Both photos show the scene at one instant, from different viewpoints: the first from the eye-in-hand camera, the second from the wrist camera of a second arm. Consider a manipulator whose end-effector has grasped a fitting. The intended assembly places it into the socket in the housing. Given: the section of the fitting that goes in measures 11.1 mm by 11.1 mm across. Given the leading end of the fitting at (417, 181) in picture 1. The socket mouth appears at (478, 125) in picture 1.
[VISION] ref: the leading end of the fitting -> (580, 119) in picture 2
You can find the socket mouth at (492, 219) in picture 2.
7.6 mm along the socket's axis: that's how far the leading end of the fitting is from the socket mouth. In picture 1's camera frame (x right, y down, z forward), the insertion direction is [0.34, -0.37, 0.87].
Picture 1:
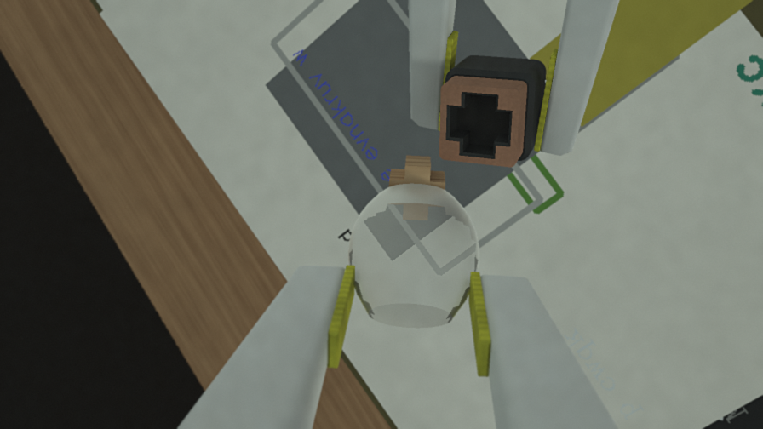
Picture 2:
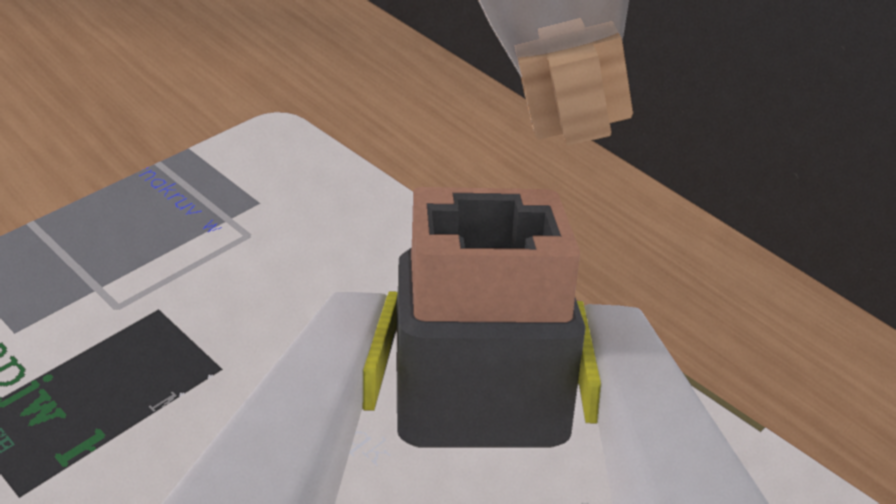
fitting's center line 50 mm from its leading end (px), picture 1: (413, 264)
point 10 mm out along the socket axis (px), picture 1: (466, 139)
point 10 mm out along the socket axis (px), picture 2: (498, 131)
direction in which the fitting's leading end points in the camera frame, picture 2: [0.24, 0.80, 0.55]
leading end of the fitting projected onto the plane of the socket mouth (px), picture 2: (573, 180)
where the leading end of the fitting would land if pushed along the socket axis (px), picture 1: (427, 169)
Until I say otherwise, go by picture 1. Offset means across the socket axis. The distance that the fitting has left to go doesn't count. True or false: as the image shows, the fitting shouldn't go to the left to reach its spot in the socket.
True
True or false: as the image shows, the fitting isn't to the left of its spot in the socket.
False
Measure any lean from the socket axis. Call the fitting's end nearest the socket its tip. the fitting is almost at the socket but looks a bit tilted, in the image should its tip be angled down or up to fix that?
its tip should be angled up.
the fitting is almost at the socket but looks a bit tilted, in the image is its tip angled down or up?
its tip is angled down.
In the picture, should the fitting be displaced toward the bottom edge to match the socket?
No
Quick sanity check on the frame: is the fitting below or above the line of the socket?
Below
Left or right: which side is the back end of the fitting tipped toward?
Right
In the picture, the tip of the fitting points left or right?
left
